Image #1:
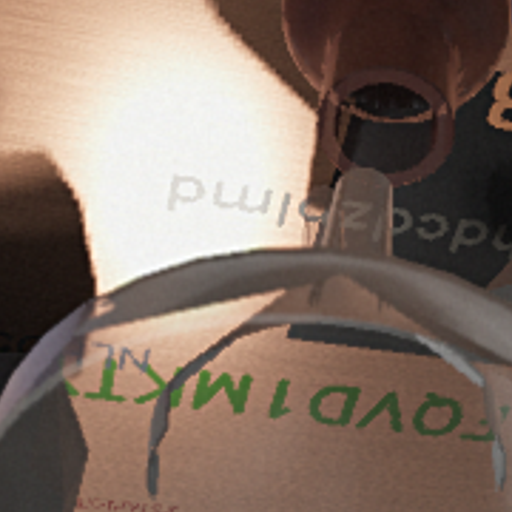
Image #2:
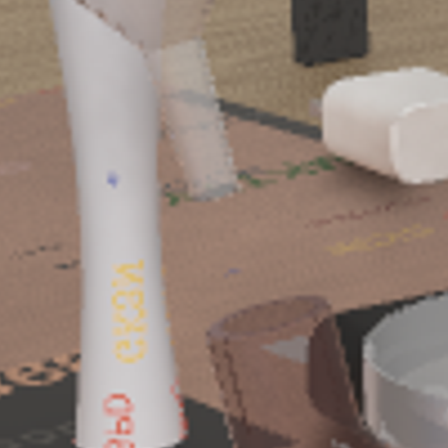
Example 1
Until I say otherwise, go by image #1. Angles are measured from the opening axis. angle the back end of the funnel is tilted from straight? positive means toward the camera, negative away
+2°
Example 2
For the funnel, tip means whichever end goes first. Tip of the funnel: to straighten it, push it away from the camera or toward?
Toward
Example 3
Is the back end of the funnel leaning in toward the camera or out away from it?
toward
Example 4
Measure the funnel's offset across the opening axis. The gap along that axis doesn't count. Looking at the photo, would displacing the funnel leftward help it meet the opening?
No
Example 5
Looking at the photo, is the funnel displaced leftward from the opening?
Yes
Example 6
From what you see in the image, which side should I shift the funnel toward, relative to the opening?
The right
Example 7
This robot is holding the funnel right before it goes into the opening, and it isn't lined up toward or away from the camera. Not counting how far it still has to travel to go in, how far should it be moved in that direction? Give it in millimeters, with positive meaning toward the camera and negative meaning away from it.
-2.6 mm
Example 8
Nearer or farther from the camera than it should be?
nearer
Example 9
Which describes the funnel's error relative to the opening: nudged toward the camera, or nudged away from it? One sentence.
It's nudged toward the camera.
